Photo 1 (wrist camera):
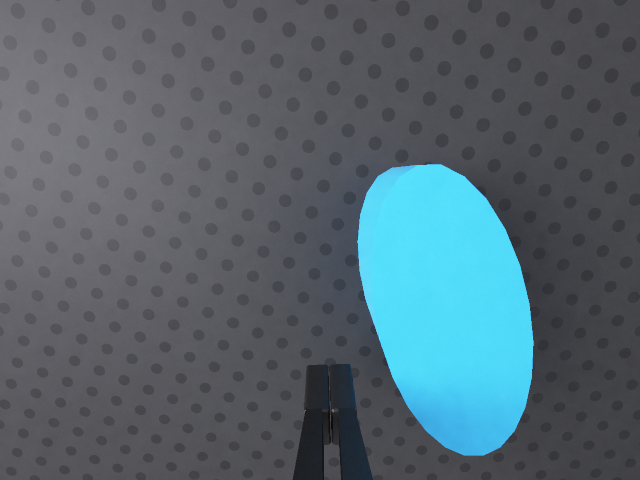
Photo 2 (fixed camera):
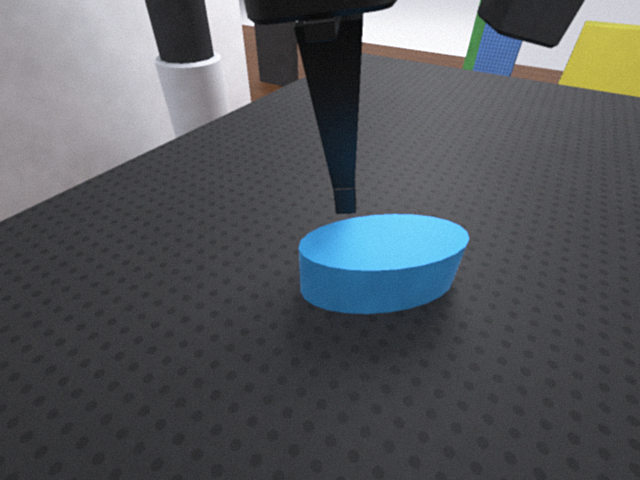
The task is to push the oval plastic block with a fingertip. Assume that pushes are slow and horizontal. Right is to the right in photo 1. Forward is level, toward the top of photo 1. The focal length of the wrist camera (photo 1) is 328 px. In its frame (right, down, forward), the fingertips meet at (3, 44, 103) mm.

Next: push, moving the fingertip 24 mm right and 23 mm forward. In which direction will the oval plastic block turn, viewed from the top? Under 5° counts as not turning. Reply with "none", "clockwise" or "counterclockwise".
clockwise

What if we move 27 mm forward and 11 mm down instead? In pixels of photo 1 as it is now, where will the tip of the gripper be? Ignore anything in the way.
(328, 287)

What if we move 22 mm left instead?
(260, 379)

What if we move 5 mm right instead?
(346, 379)

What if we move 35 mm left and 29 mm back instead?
(223, 457)

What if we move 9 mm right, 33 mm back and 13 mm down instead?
(352, 436)

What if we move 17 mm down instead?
(328, 351)
